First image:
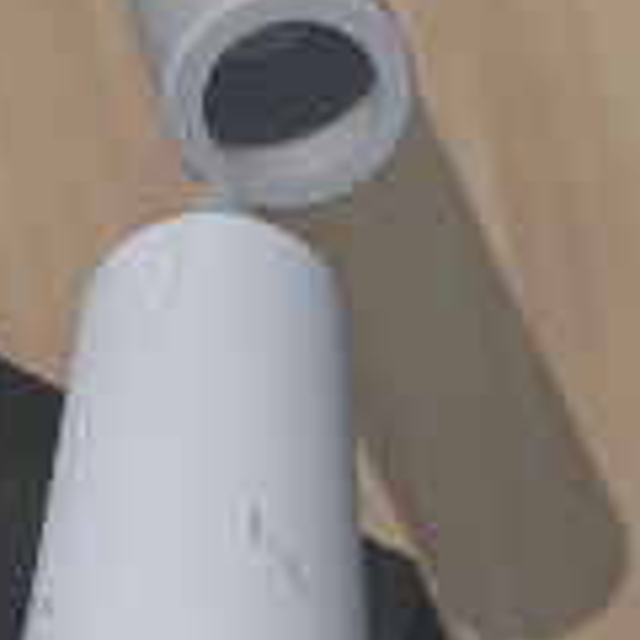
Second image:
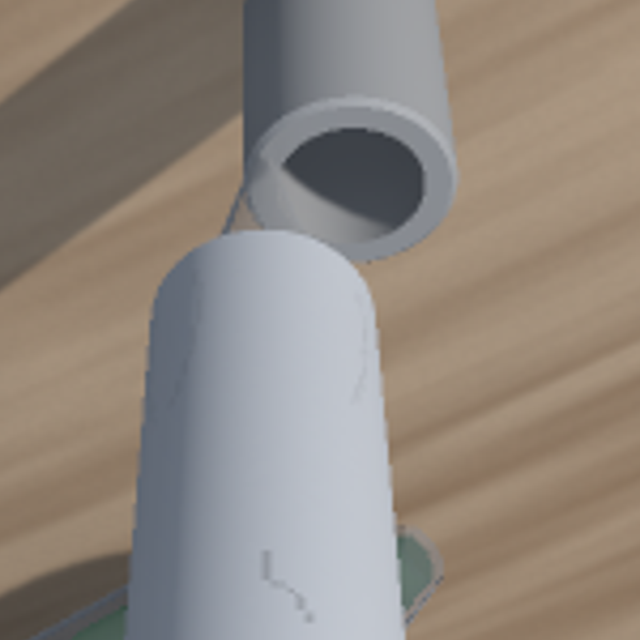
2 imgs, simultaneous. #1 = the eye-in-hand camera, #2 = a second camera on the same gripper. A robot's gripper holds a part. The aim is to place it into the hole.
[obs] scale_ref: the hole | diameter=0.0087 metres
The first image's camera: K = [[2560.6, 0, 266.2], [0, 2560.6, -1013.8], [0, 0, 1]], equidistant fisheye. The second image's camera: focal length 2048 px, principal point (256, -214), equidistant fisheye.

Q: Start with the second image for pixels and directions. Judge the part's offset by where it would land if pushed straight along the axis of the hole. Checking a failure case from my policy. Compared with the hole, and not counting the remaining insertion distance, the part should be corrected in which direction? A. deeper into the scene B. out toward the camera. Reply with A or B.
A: A
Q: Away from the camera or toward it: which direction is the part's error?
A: Toward the camera.
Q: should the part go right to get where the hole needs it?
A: yes
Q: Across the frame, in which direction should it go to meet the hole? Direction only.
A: right
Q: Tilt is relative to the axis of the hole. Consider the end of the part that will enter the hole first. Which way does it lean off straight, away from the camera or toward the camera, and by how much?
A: Away from the camera, 9.1°
